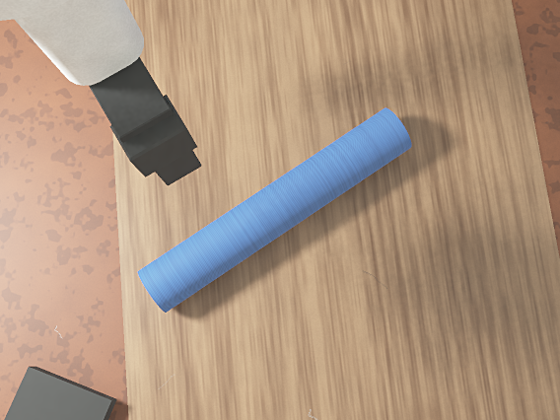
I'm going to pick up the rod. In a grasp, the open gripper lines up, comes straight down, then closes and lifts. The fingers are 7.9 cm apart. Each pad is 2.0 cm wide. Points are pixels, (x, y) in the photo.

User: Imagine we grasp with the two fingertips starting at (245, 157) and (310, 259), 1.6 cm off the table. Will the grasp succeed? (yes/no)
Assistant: yes
